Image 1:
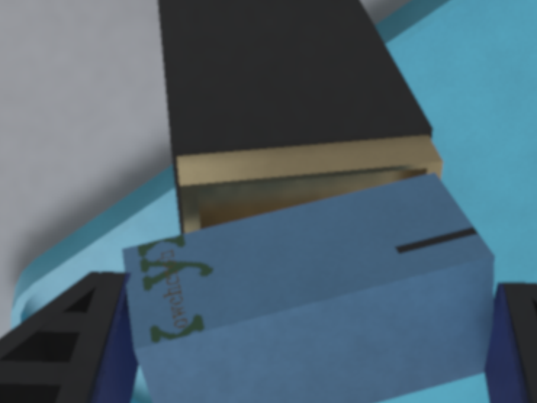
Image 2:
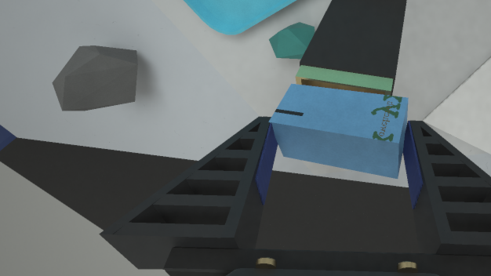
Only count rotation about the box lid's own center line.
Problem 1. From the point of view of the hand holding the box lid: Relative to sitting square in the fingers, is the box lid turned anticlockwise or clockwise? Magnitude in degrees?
Anticlockwise, 8°
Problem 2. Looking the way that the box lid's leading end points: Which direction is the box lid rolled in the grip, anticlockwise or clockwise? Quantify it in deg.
Anticlockwise, 8°
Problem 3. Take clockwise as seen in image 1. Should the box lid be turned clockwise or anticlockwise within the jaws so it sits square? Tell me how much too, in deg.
Clockwise, 8°
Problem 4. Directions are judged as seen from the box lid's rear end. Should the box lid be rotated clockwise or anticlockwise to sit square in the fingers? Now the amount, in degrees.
Clockwise, 8°
